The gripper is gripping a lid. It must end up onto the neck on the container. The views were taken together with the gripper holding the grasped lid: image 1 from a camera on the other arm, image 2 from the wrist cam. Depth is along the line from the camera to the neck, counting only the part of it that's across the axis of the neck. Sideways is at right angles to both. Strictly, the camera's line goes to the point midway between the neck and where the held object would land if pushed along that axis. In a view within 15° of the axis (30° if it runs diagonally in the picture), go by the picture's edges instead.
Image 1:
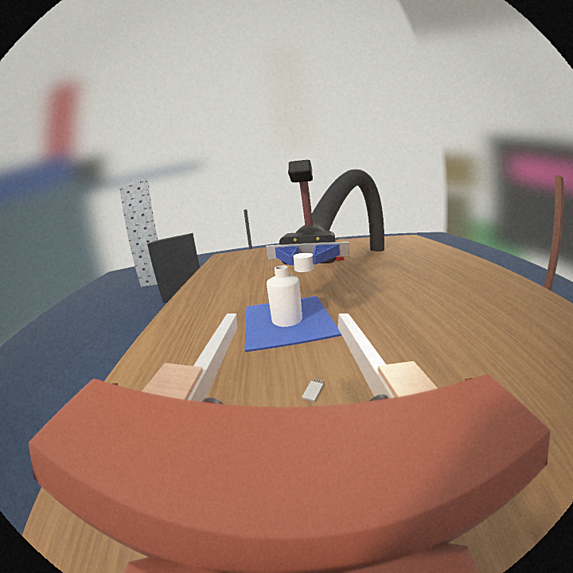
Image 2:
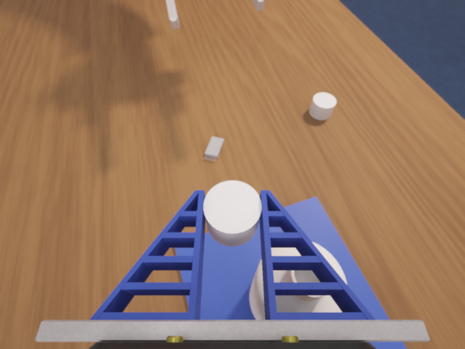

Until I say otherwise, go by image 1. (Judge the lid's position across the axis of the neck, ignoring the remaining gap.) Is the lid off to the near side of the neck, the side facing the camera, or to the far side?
near
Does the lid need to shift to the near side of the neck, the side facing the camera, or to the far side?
far
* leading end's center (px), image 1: (304, 269)
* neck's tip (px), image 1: (281, 267)
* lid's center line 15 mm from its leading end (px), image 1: (303, 258)
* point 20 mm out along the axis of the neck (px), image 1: (279, 254)
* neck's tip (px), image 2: (311, 274)
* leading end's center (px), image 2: (232, 221)
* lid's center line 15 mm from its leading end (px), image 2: (232, 208)
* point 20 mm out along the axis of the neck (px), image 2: (325, 264)
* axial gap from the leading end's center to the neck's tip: 4 mm
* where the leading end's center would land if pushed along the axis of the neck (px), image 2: (232, 224)
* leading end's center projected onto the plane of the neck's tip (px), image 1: (304, 272)
